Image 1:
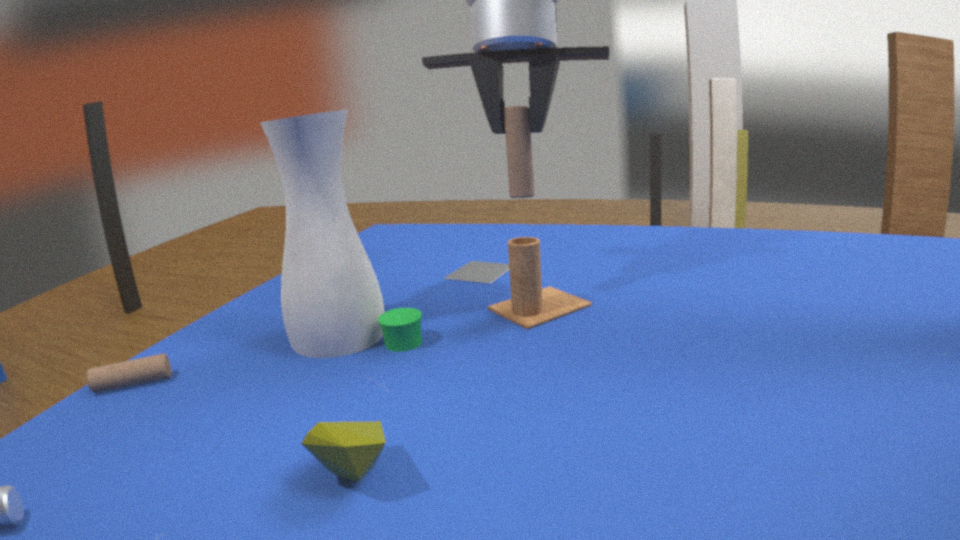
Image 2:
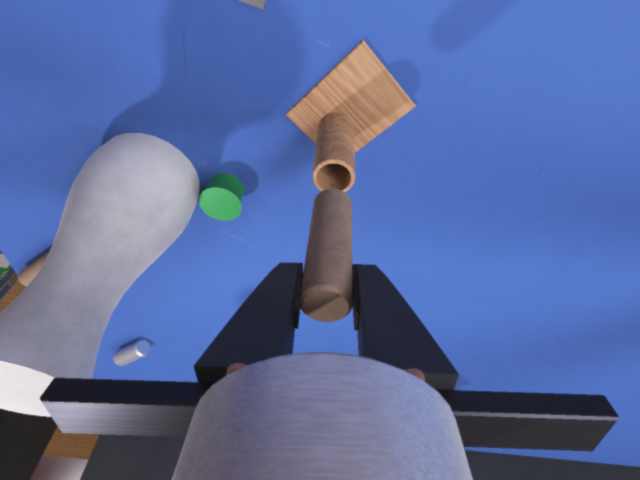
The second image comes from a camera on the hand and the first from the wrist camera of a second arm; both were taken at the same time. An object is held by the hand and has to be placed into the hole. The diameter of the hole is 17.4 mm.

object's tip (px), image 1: (522, 197)
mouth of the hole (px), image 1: (523, 240)
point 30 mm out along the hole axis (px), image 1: (521, 196)
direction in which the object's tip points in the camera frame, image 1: [0.07, 0.98, 0.19]
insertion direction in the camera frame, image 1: [0.08, 0.95, 0.31]
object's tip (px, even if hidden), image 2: (332, 203)
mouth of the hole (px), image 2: (333, 178)
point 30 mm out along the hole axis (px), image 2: (332, 217)
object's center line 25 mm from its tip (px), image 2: (330, 238)
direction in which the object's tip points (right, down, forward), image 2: [0.06, -0.61, 0.79]
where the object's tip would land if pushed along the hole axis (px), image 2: (333, 167)
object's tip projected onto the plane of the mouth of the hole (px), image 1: (524, 238)
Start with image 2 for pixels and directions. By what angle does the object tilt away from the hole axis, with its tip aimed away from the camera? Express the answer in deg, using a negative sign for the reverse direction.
+7.1
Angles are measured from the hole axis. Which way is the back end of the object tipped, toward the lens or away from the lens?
Toward the lens
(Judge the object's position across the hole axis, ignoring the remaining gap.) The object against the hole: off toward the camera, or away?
toward the camera
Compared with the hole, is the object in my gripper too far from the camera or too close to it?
It's too close to the camera.
